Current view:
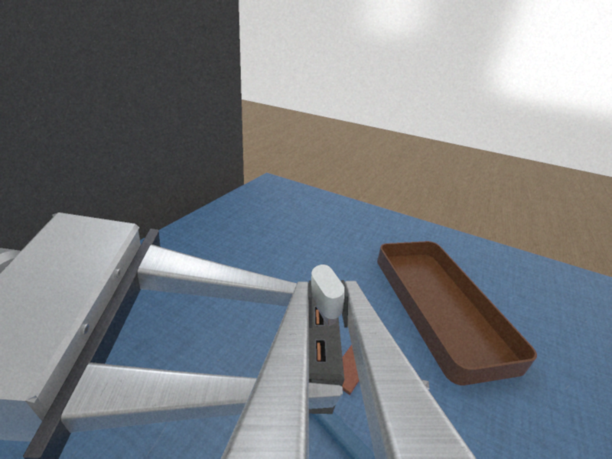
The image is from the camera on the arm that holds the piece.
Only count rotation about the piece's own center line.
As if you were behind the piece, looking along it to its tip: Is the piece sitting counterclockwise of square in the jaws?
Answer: yes

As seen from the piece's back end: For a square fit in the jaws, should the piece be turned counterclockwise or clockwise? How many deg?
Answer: clockwise, 27.6 deg
